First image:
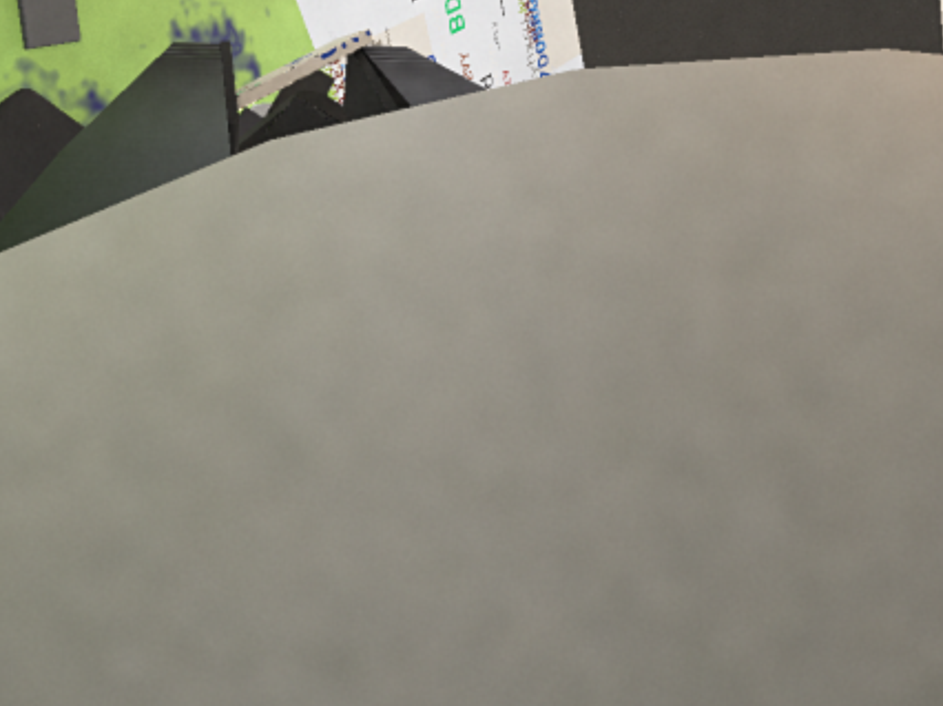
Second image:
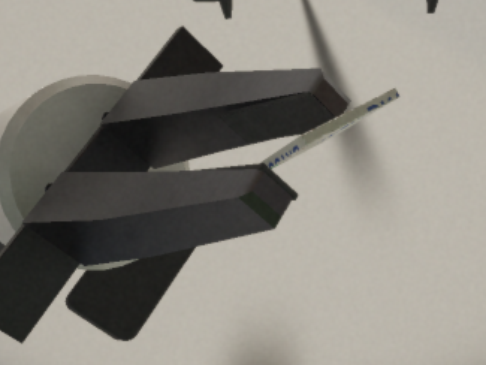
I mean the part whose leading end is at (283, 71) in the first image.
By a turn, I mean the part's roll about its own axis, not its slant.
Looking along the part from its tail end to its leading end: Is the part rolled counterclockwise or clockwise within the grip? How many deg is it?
Counterclockwise, 28 degrees

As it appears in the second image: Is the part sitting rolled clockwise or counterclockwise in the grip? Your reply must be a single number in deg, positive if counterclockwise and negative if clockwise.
-28
